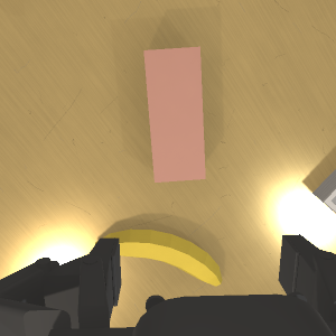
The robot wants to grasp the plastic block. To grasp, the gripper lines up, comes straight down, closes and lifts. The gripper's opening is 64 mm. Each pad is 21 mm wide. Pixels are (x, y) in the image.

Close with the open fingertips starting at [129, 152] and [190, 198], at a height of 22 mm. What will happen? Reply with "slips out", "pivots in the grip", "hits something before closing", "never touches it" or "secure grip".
slips out
